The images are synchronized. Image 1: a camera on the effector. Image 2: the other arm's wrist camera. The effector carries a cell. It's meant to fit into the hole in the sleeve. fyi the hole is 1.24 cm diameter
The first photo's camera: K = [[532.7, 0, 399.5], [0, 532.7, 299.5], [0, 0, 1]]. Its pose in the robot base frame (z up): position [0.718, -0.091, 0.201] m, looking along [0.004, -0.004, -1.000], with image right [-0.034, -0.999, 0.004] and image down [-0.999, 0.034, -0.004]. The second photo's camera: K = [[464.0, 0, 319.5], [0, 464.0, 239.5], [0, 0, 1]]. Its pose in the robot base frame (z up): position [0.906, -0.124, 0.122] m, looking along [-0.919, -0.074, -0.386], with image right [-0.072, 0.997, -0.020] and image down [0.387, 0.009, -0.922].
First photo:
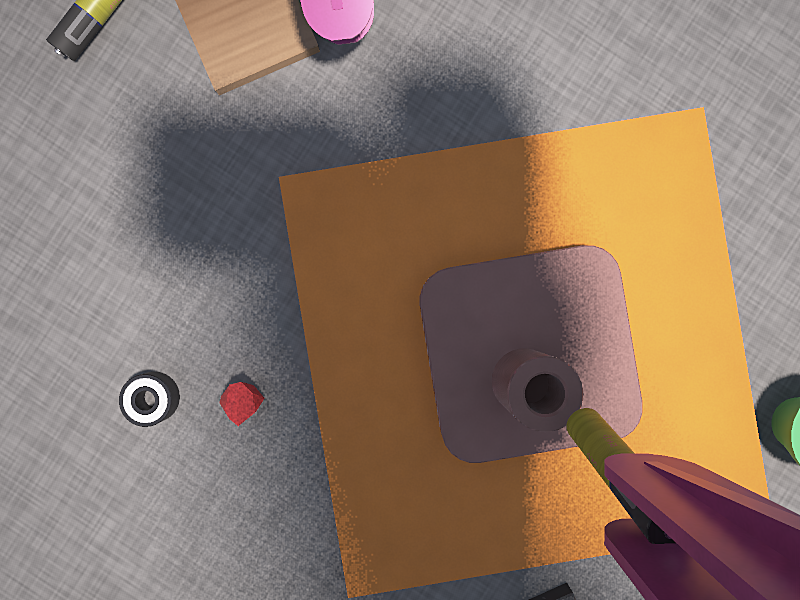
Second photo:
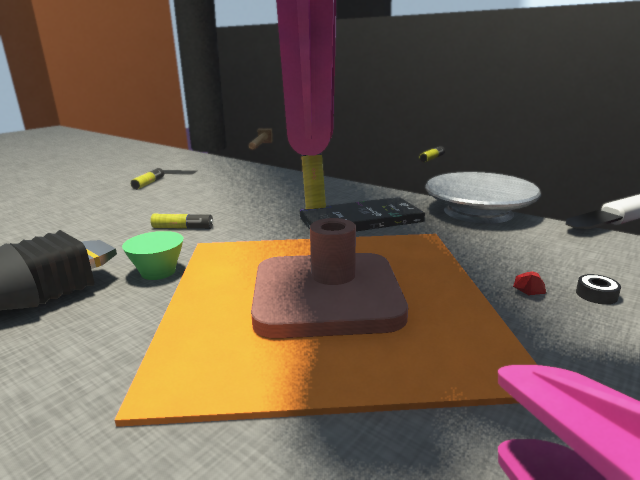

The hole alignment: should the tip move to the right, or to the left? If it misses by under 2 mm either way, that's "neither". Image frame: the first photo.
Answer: Left

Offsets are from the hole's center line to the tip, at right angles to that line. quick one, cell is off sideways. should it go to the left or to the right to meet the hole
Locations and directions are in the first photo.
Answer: to the left

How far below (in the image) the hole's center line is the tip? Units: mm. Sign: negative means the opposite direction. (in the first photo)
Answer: +7.4

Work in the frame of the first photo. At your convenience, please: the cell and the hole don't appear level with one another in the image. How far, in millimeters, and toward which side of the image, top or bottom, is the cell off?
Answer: Toward the bottom, 7.4 mm

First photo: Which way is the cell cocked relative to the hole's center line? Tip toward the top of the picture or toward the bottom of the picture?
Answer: Up

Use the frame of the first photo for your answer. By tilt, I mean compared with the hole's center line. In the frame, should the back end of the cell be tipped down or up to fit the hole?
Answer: up

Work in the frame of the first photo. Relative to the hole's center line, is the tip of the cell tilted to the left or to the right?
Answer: Left

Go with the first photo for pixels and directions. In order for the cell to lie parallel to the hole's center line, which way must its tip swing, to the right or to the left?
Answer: Right
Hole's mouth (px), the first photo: [545, 394]
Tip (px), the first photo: [583, 423]
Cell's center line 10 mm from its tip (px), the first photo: [598, 442]
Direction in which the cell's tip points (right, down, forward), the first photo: [-0.09, -0.29, 0.95]
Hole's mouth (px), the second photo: [332, 225]
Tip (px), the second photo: [315, 208]
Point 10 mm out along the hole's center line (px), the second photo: [332, 206]
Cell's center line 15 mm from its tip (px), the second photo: [313, 179]
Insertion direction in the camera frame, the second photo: [0.02, 0.92, 0.39]
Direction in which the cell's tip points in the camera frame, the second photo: [0.08, 0.99, 0.09]
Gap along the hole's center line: 6.3 mm
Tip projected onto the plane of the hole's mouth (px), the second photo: [316, 220]
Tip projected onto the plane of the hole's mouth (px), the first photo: [576, 418]

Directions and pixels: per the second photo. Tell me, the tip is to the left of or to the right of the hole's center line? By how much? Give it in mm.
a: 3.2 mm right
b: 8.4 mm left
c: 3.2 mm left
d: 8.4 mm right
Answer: b

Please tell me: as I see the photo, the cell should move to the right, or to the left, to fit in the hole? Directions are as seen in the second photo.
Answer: To the right

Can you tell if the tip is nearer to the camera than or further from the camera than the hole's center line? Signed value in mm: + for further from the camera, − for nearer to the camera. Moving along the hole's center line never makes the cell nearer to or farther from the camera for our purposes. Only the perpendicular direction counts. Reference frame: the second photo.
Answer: +8.3
